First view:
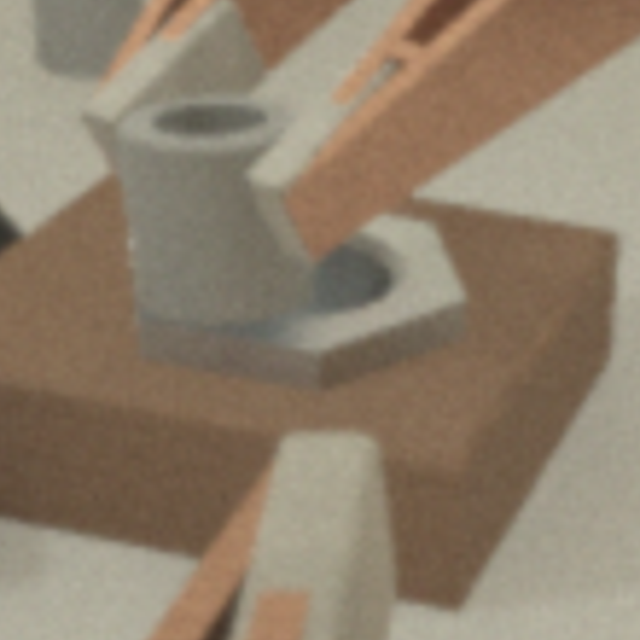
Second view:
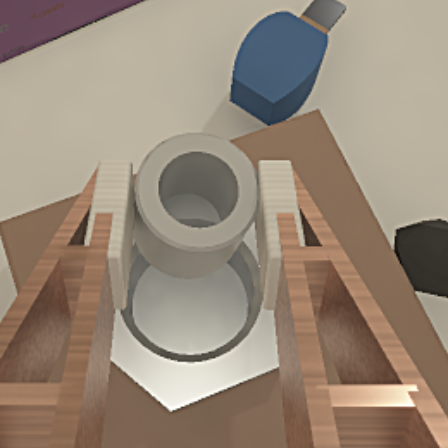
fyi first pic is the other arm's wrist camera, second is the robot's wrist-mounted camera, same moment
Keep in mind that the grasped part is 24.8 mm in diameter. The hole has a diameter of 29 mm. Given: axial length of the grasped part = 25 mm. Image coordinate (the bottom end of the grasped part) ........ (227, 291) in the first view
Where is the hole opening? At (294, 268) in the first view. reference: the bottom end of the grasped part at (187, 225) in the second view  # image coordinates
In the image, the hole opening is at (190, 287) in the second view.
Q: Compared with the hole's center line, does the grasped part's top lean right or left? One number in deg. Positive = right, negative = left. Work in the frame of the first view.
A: -2

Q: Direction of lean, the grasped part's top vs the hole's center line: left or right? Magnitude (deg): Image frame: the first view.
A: 2 degrees left

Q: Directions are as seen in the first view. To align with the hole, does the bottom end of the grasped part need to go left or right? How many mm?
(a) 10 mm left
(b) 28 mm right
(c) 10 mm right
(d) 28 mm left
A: c

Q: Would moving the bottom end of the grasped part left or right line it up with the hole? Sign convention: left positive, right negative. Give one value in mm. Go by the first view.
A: -10

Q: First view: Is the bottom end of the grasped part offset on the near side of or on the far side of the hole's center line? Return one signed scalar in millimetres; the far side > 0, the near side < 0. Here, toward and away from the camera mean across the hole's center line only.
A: -10

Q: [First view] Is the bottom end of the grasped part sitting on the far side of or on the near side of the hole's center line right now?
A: near side

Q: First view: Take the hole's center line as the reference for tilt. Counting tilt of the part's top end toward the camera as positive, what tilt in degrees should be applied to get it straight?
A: 5°

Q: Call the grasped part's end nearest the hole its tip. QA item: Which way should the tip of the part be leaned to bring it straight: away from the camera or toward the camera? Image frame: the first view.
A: The tip should be leaned 5° away from the camera.

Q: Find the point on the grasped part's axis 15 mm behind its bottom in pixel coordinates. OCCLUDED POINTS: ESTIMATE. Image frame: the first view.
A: (217, 189)

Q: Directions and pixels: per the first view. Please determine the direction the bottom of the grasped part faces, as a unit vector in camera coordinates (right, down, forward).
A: [-0.01, 0.88, 0.47]

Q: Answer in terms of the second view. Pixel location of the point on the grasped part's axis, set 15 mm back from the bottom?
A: (193, 205)

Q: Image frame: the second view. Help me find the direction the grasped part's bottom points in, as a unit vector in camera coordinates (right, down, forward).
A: [-0.09, 0.34, 0.94]

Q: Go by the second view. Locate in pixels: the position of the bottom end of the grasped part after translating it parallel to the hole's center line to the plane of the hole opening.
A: (187, 227)

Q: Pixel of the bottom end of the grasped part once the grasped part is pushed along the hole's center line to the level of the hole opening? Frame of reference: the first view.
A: (227, 300)
